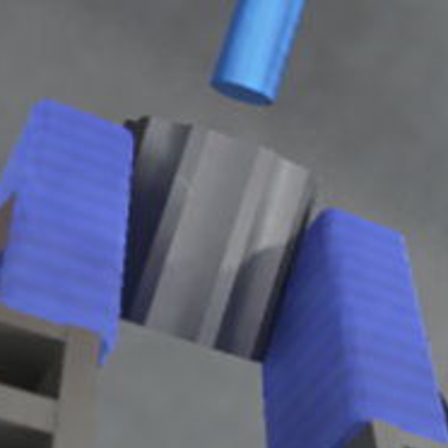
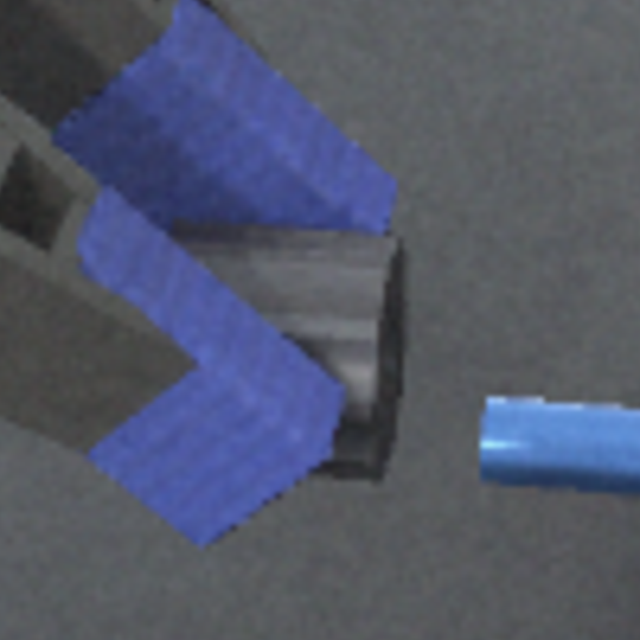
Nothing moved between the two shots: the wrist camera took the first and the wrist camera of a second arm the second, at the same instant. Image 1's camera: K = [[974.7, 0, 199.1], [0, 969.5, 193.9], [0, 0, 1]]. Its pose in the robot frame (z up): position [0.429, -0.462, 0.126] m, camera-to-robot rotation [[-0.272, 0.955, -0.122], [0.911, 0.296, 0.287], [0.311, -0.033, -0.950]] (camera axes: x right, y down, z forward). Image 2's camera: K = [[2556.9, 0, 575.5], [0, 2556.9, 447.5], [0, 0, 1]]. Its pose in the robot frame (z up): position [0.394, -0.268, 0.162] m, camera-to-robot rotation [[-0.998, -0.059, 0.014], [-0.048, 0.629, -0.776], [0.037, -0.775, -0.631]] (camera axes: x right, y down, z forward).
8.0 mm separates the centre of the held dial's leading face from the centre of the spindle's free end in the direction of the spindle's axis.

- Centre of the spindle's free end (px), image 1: (241, 93)
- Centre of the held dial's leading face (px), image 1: (222, 153)
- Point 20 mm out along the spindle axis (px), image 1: (183, 272)
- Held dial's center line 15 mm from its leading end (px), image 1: (174, 299)
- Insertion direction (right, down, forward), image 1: [0.31, -0.94, 0.13]
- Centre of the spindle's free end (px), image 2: (485, 440)
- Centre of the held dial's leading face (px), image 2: (391, 359)
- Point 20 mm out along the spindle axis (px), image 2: (244, 420)
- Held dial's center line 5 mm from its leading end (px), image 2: (330, 354)
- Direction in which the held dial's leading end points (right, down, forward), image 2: [1.00, 0.08, -0.05]
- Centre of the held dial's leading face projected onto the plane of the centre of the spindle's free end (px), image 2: (489, 367)
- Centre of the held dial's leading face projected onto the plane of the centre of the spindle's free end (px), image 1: (246, 78)

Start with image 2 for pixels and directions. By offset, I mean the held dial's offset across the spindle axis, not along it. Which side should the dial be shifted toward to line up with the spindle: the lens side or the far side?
the far side

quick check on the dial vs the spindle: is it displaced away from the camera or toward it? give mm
toward the camera, 2.4 mm
